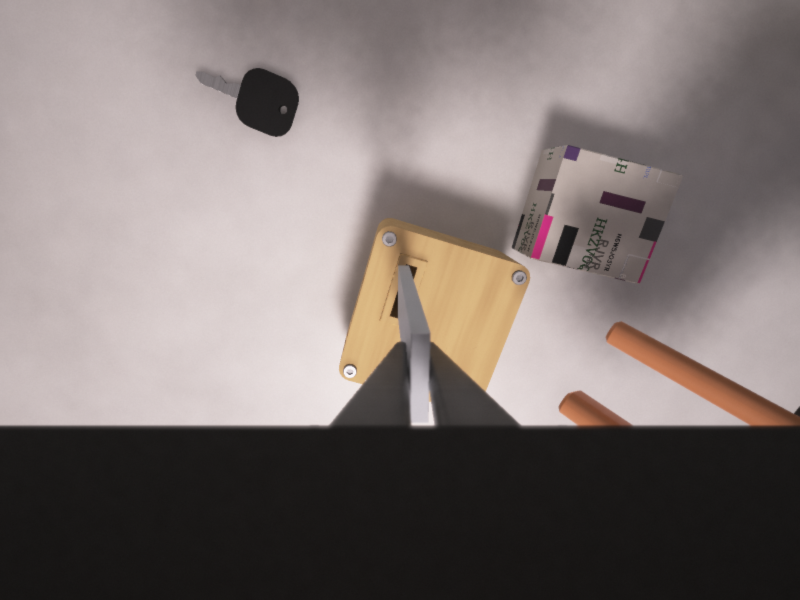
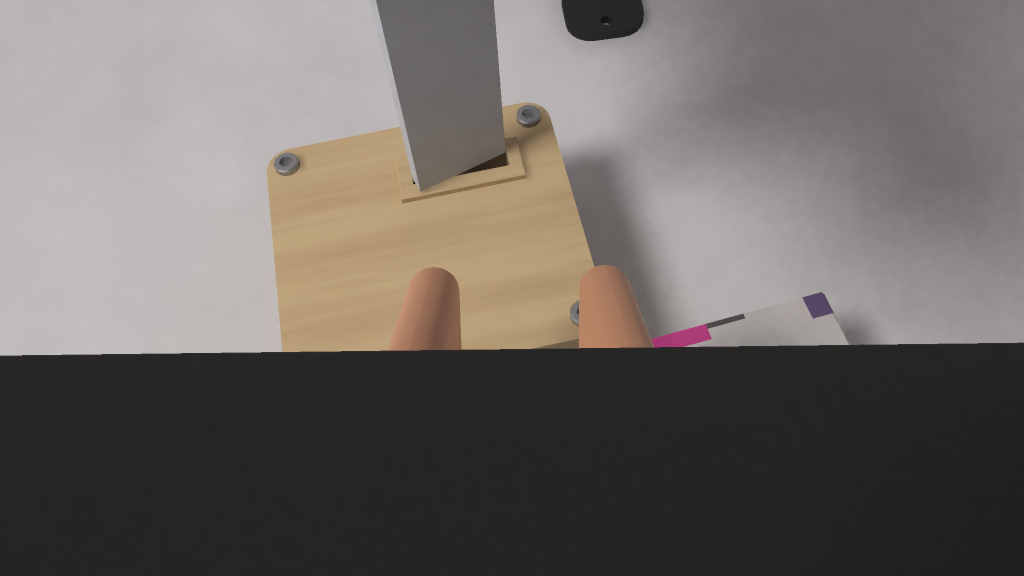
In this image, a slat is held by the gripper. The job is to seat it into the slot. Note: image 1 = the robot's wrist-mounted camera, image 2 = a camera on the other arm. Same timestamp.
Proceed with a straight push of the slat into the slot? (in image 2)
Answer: No. Roll the slat 17 degrees clockwise, as seen from its rear end. Then push it straight in.
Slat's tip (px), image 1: [403, 292]
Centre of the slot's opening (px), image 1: [403, 292]
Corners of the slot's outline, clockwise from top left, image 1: [406, 264], [417, 267], [400, 319], [389, 316]
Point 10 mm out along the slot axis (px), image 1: [404, 298]
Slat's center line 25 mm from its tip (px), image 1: [406, 309]
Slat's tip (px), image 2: [459, 165]
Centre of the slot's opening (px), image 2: [459, 166]
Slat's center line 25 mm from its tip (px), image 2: [448, 99]
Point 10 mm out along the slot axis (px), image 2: [455, 141]
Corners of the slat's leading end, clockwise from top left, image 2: [412, 179], [497, 140], [505, 152], [420, 192]
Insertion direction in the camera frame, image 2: [0.05, 0.48, 0.88]
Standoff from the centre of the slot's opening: 0.3 mm
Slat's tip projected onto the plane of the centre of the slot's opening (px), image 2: [459, 166]
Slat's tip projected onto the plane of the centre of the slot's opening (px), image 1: [403, 292]
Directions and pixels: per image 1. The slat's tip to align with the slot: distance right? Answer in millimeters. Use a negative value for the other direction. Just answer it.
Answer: 0.0
